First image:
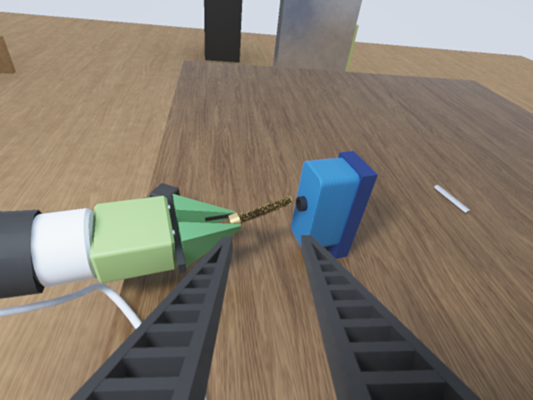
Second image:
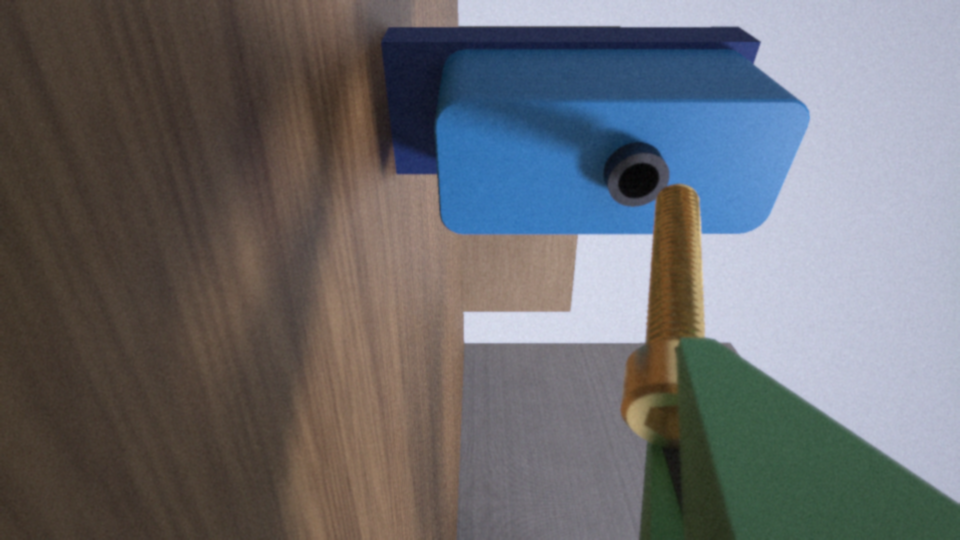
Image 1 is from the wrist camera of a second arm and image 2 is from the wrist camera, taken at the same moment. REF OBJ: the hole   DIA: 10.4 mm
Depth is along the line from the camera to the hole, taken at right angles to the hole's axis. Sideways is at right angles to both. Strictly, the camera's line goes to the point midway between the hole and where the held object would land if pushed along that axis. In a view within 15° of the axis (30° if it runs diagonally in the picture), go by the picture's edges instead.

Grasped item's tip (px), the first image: (290, 199)
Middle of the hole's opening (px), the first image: (298, 204)
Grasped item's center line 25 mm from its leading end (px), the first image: (267, 209)
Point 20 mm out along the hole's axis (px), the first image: (280, 206)
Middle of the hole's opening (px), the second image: (638, 181)
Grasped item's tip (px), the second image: (677, 200)
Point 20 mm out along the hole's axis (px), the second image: (660, 225)
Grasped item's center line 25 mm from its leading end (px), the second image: (676, 263)
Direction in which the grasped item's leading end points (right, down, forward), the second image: [0.29, -0.62, 0.73]
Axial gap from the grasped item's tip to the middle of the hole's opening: 9.7 mm
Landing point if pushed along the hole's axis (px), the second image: (665, 180)
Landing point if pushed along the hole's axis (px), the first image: (299, 198)
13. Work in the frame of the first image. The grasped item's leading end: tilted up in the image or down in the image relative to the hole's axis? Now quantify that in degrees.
13° up
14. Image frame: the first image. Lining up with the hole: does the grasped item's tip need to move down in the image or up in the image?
Down
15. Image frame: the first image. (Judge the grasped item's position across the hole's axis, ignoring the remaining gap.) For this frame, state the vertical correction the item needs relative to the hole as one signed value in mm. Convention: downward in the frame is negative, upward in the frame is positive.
-5.3 mm
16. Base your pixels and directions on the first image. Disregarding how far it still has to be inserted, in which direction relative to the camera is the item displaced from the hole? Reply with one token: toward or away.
toward
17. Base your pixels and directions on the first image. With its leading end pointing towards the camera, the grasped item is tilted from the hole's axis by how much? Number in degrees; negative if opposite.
11
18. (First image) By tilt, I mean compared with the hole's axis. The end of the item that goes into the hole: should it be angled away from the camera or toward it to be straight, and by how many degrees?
Away from the camera, 11°
